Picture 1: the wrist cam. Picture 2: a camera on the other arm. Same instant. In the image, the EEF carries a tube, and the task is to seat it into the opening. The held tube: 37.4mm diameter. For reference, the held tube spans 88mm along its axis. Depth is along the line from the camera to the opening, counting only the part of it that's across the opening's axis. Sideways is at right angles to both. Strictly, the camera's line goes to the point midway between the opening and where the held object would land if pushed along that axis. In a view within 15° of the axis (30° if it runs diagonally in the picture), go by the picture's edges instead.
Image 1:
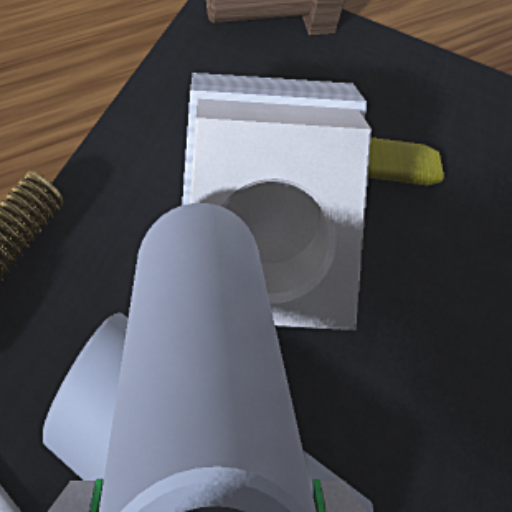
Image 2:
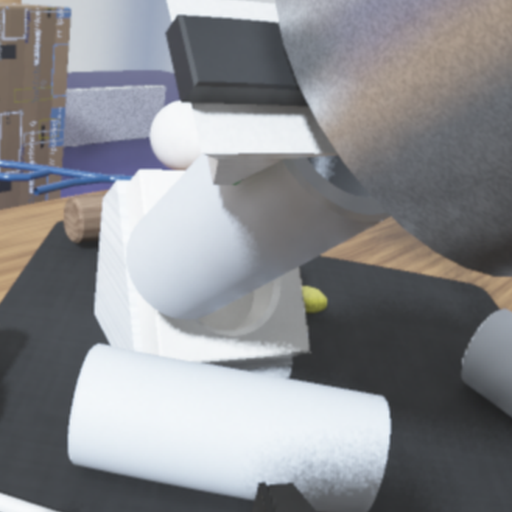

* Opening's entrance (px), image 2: (228, 276)
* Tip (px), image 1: (198, 265)
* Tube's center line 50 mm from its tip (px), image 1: (202, 397)
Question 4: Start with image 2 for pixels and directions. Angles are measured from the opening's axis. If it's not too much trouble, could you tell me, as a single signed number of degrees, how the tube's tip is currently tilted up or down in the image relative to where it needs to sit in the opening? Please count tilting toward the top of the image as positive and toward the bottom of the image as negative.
-2°
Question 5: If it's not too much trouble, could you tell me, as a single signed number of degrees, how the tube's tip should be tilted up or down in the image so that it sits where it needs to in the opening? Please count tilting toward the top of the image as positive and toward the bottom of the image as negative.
+2°
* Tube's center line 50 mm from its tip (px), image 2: (258, 202)
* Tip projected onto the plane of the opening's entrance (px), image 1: (200, 231)
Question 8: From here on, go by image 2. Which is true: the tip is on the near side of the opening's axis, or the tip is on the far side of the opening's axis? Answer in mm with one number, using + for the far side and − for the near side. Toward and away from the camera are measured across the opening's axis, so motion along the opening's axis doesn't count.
-21.6
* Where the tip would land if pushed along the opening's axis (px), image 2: (163, 273)
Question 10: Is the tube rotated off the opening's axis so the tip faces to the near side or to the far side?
Near side
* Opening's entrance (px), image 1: (273, 241)
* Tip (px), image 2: (181, 261)
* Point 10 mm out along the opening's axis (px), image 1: (276, 259)
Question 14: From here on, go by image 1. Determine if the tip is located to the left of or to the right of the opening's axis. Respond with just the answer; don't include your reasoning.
Left
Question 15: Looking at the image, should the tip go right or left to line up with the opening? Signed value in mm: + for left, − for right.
-24.2
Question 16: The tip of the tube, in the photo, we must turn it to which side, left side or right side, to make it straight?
right
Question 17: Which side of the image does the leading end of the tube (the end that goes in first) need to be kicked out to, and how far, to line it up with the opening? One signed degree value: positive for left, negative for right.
-3°
